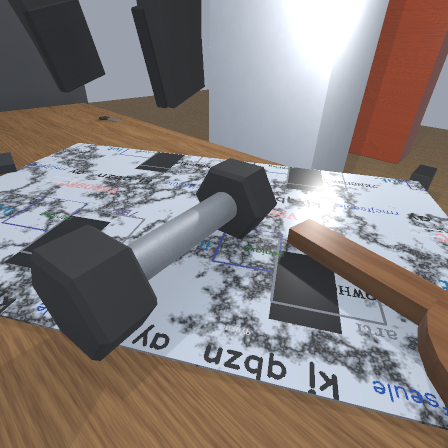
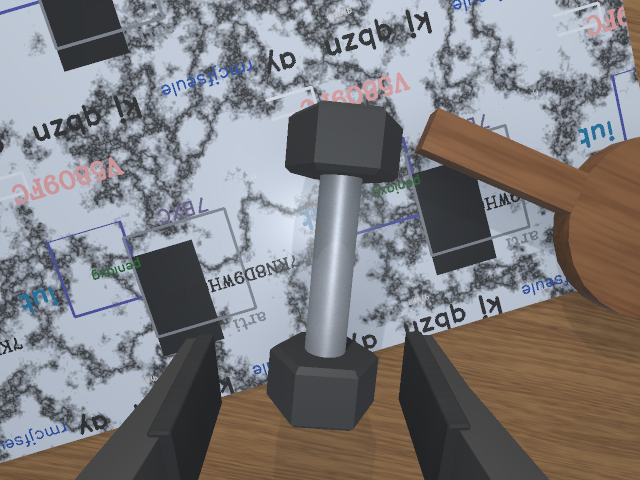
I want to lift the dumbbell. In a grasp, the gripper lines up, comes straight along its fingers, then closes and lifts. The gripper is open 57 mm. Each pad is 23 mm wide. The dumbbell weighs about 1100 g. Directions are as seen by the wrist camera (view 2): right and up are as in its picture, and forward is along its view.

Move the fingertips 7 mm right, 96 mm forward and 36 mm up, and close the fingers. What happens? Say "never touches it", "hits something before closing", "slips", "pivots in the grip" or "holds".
holds
